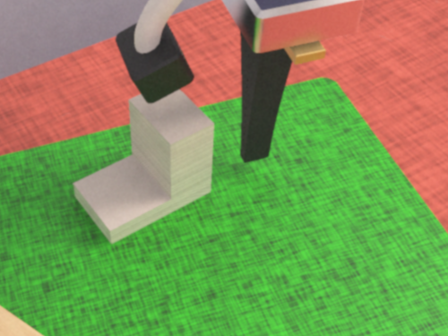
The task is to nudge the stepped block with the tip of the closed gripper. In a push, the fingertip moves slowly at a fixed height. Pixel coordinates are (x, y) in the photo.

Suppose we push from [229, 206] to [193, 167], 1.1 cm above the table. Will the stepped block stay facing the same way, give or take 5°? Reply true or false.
false
